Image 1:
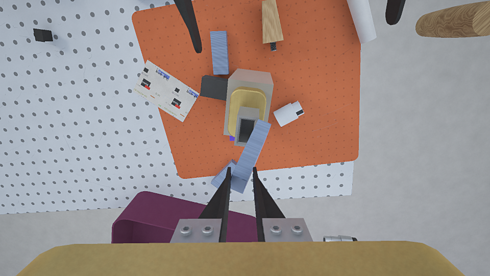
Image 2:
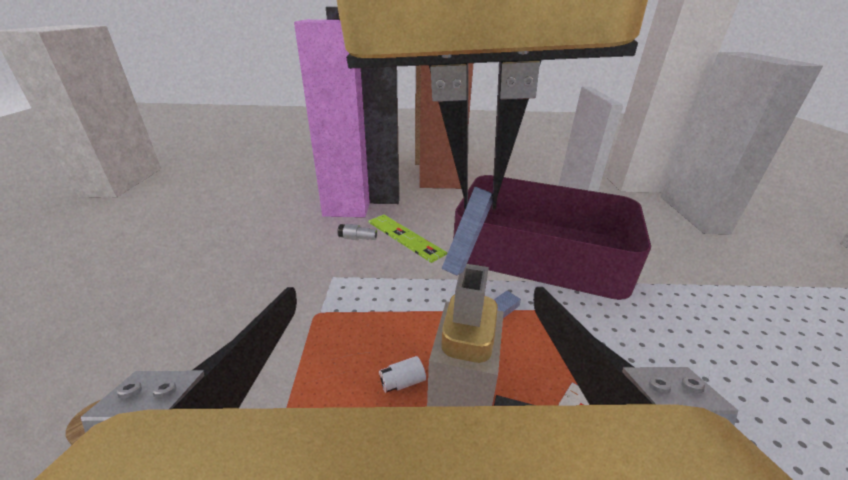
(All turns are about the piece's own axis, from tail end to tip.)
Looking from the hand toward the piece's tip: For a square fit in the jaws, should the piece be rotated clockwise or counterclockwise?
Counterclockwise
